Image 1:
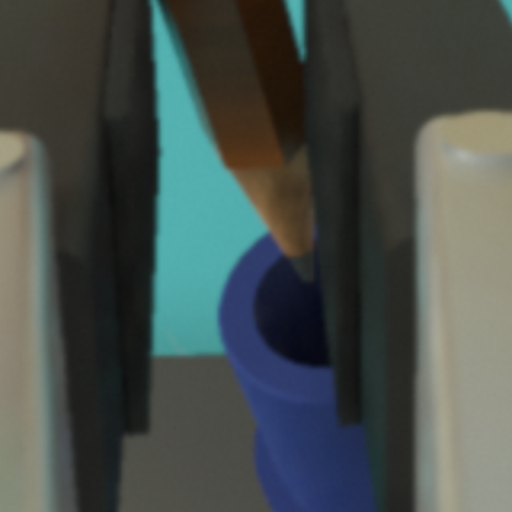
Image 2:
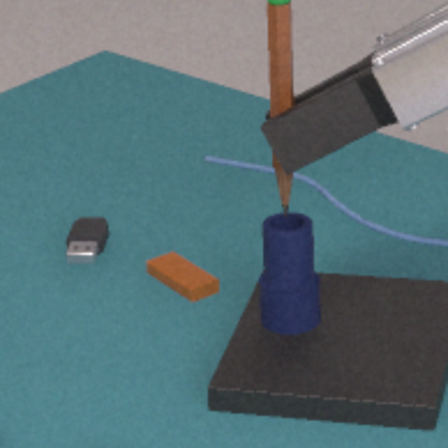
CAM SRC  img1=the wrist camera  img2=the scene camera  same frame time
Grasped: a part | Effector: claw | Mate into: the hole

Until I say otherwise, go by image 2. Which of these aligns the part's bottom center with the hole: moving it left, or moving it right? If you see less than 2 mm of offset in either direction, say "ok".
ok
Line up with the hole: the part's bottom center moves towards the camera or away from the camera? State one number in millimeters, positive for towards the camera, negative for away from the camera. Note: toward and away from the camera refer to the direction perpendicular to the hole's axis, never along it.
-1
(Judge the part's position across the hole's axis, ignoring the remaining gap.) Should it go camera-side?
No.
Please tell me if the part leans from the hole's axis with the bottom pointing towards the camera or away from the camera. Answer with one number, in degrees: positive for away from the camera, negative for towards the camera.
-1.1
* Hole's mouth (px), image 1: (328, 300)
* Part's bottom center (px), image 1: (308, 277)
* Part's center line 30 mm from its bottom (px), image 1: (235, 45)
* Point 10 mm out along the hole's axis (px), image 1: (305, 233)
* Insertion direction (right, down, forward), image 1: [0.18, 0.58, 0.79]
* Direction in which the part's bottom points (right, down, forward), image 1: [0.16, 0.59, 0.79]
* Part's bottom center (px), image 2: (285, 216)
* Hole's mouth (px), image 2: (287, 222)
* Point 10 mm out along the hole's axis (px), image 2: (286, 198)
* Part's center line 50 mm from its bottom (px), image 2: (281, 89)
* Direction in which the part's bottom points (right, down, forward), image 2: [0.07, 0.86, 0.50]
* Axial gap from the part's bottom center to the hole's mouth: 3 mm
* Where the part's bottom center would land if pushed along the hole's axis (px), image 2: (286, 224)
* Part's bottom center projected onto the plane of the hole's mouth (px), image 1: (315, 297)
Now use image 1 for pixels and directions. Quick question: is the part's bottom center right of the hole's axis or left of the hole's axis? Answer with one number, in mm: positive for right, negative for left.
-1
